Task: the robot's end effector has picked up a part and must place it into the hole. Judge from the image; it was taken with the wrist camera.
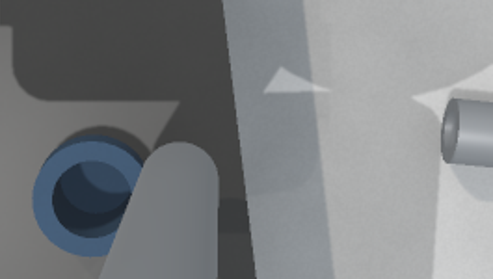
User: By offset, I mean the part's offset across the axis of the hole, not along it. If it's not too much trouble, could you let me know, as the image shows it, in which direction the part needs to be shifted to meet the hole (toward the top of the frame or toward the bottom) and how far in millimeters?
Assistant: Toward the bottom of the frame, 3.7 mm
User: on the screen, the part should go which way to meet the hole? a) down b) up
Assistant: a
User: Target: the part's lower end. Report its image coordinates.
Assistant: x=179, y=180
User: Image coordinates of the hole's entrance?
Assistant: x=92, y=199
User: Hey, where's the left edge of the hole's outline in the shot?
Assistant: x=52, y=200
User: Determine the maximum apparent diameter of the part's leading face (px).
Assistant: 78 px
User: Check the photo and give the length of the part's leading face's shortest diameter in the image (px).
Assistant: 76 px
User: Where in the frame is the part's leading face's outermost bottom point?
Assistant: x=180, y=218
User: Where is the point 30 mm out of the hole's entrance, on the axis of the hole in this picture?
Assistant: x=84, y=235
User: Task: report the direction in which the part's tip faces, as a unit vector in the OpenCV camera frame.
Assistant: [-0.08, -0.13, 0.99]
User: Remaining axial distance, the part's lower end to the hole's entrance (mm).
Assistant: Hard to tell when looking along the axis: roughly 0 to 11 mm. A look from the side would settle it.
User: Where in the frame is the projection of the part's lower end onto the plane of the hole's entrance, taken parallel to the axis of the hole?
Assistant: x=178, y=177
